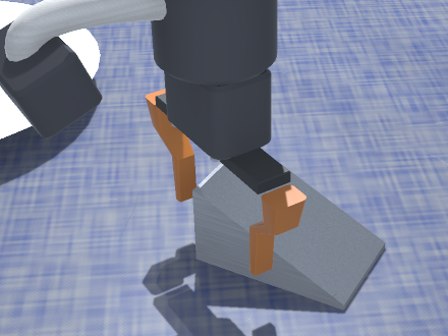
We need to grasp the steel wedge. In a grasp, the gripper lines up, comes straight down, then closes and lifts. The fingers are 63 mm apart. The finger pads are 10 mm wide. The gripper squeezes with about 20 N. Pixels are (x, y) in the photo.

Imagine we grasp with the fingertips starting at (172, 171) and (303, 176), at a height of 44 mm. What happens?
The fingers miss it, and close on air.
